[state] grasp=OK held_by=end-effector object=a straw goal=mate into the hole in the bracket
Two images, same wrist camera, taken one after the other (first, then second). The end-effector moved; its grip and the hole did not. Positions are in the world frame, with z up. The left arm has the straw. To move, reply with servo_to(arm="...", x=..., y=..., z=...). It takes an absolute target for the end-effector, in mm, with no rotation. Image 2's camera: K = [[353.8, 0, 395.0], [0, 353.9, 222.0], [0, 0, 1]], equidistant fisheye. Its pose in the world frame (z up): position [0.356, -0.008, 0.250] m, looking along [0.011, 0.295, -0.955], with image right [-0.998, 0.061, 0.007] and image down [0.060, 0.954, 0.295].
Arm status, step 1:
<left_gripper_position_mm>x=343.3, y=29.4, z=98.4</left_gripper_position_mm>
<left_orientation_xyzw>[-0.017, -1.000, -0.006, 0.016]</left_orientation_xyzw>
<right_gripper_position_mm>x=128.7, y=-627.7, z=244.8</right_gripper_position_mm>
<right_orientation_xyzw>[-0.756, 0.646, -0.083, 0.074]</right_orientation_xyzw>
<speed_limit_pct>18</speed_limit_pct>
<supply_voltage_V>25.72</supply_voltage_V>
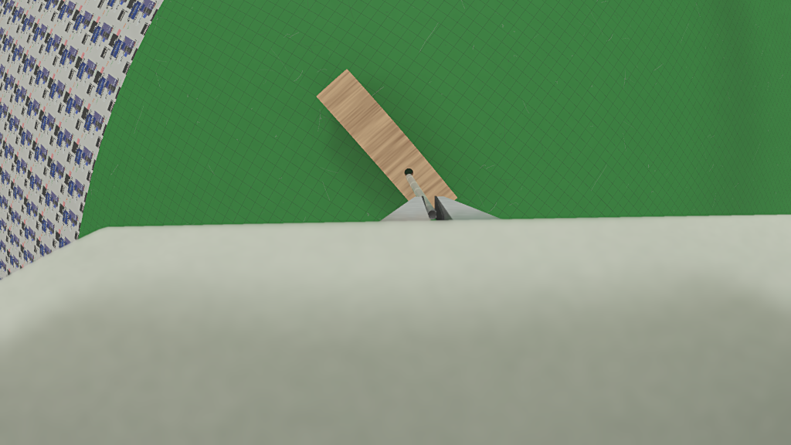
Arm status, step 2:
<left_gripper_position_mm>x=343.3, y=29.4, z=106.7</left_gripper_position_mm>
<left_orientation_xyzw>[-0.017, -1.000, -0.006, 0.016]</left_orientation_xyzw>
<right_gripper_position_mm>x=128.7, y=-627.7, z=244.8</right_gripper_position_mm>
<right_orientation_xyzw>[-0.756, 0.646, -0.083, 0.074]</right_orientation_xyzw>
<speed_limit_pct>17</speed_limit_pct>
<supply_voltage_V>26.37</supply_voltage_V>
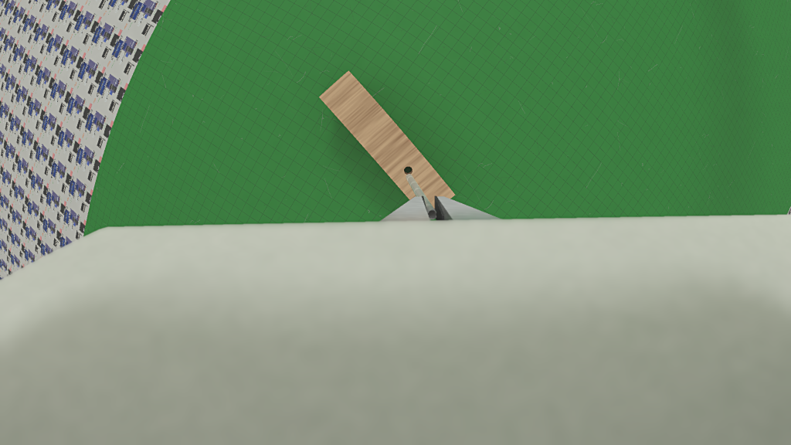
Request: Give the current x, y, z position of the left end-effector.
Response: x=343.3, y=29.4, z=106.7
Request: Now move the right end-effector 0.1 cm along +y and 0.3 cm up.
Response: servo_to(arm="right", x=128.7, y=-626.7, z=247.8)
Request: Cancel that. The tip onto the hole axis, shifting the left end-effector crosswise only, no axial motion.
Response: servo_to(arm="left", x=343.2, y=27.2, z=106.7)
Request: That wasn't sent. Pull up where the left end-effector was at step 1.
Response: x=343.3, y=29.4, z=98.4
